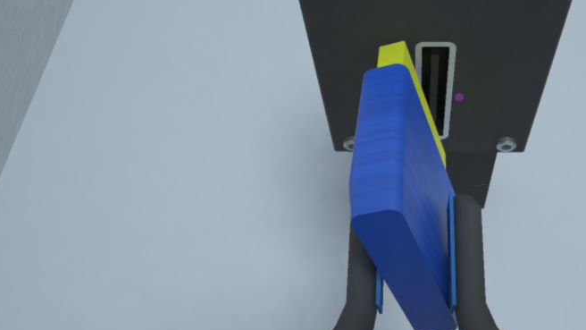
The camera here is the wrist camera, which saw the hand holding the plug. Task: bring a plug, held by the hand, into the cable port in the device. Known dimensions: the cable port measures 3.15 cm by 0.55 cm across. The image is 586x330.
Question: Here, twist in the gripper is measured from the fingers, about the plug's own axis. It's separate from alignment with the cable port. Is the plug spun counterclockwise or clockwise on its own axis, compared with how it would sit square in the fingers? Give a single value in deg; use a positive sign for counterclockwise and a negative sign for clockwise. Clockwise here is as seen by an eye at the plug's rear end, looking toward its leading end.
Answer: 17
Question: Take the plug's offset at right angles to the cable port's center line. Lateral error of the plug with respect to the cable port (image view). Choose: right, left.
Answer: Left
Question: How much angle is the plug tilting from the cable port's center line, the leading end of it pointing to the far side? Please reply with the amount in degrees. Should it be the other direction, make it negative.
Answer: 15
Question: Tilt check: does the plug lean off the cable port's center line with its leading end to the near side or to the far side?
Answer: Far side
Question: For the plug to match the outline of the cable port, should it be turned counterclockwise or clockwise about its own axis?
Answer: Clockwise
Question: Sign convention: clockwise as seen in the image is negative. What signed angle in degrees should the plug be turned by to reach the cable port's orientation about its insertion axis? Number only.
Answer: -17
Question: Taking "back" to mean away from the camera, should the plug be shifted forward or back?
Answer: back
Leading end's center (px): (415, 104)
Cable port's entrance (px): (433, 96)
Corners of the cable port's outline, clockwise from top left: (421, 46), (450, 46), (443, 136), (420, 135)
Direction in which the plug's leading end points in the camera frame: [0.02, -0.71, 0.70]
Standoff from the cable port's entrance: 4.5 mm
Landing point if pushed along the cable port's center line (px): (415, 87)
